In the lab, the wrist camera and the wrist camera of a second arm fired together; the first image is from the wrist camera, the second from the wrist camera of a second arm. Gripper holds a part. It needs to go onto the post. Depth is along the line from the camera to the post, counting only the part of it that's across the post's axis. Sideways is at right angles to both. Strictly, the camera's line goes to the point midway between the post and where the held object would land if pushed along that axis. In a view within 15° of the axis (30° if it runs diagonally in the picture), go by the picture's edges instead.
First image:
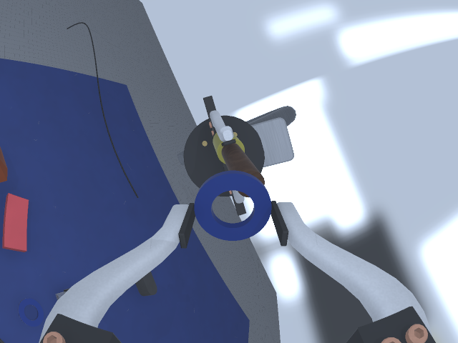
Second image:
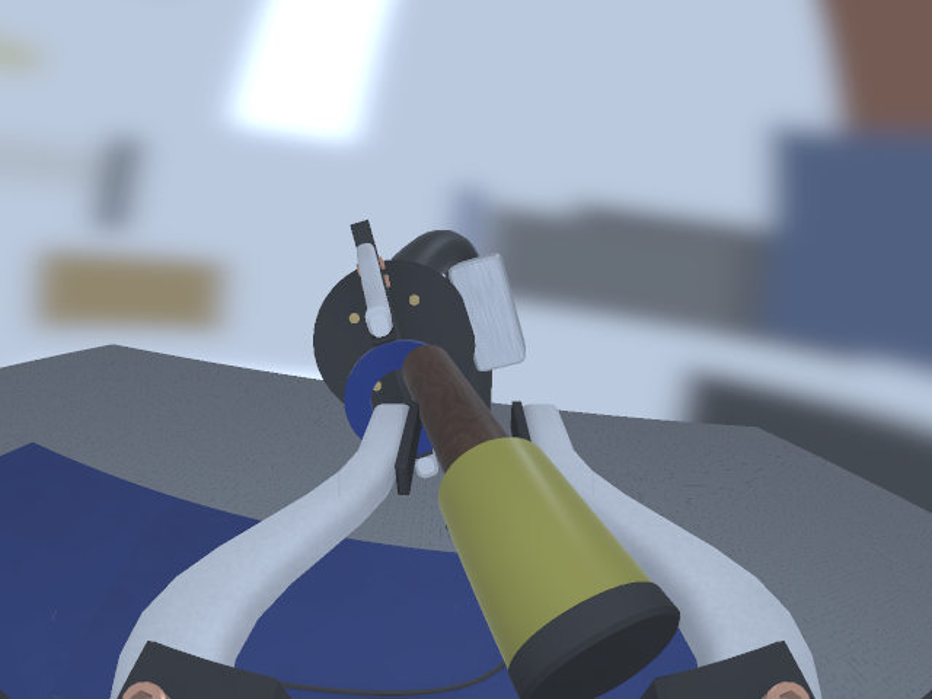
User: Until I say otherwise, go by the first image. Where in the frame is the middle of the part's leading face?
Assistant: [232, 205]
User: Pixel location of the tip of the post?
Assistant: [250, 184]
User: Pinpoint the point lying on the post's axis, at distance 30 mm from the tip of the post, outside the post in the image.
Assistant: [274, 224]
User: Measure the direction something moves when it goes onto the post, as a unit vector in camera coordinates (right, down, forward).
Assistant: [-0.17, -0.38, 0.91]
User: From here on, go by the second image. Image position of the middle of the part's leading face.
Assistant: [404, 402]
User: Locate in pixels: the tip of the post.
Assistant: [426, 368]
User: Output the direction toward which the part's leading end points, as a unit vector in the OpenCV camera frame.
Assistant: [0.19, 0.20, -0.96]
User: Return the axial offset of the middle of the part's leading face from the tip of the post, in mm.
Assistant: 3.1
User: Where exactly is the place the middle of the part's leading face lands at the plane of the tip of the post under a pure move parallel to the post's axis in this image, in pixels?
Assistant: [406, 407]
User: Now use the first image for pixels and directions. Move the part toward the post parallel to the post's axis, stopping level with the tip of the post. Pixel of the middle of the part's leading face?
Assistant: [231, 202]
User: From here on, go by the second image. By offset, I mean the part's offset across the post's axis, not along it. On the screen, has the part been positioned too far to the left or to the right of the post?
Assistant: It has been positioned too far to the left.
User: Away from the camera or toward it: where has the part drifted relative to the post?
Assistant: Away from it
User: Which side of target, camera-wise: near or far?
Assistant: Far.
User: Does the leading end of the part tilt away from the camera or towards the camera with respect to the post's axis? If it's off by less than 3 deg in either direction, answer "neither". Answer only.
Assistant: Towards
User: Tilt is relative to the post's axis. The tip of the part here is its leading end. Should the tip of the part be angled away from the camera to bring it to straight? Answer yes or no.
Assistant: yes
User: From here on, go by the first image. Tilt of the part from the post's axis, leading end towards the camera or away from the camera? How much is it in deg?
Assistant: 7 deg away
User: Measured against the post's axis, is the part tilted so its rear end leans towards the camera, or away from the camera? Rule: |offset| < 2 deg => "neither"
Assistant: Towards
